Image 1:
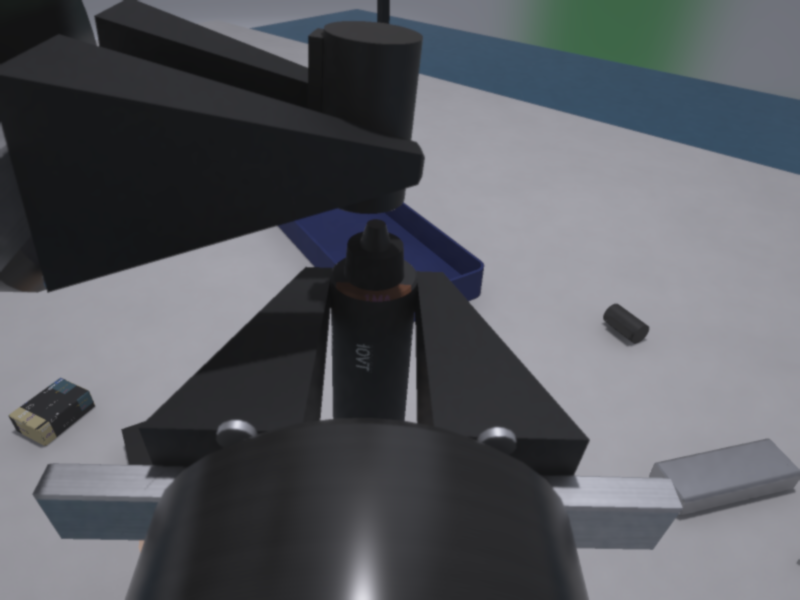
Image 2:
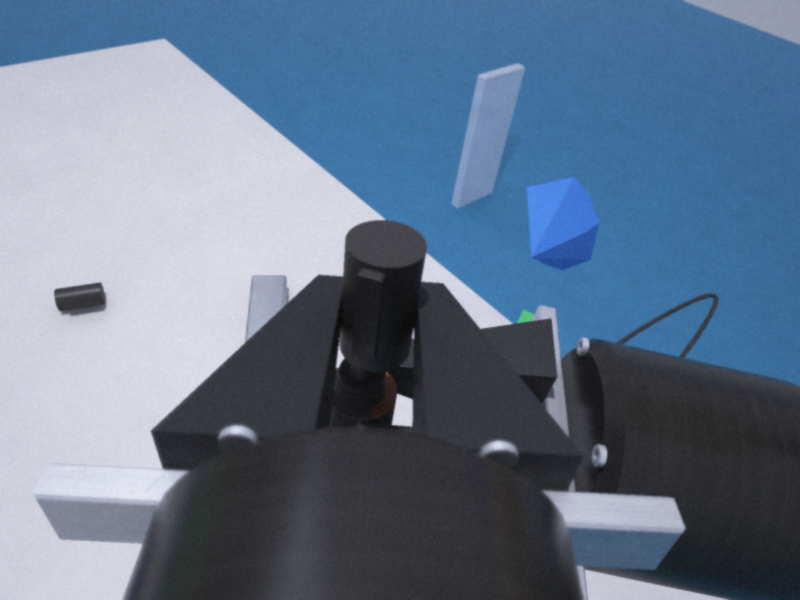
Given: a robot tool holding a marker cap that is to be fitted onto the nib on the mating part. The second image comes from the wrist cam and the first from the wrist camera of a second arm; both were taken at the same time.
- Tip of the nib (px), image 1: (376, 223)
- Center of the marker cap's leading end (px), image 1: (362, 195)
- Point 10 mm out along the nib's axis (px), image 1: (377, 179)
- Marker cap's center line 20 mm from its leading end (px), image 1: (369, 92)
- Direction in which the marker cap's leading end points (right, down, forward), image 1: [-0.10, 0.81, 0.58]
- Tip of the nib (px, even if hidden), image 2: (363, 357)
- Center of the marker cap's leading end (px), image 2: (374, 346)
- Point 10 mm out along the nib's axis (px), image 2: (366, 329)
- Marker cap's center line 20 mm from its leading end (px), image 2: (382, 280)
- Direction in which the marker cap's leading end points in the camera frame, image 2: [-0.10, 0.76, 0.65]
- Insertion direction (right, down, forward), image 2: [-0.11, 0.73, 0.68]
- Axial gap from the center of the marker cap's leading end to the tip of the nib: 7.8 mm
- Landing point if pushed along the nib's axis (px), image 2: (372, 367)
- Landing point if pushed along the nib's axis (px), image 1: (362, 229)
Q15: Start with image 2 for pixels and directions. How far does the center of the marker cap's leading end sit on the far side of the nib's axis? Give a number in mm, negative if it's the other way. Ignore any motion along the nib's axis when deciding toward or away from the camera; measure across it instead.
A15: -3.1
